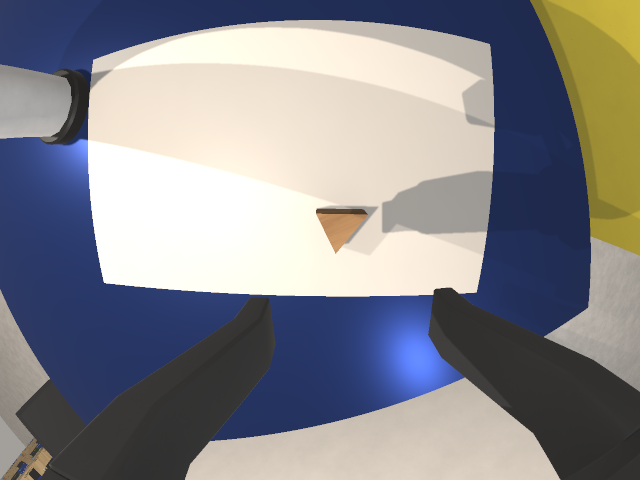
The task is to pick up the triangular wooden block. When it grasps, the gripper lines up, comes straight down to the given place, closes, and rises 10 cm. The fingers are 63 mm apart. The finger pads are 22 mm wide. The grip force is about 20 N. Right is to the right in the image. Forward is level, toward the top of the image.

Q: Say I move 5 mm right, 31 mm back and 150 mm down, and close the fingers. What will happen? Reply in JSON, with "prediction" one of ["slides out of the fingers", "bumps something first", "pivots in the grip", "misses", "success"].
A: {"prediction": "misses"}

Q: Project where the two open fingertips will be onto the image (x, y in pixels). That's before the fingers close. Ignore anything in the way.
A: (305, 266) and (374, 263)

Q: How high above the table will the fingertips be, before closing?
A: 8 mm
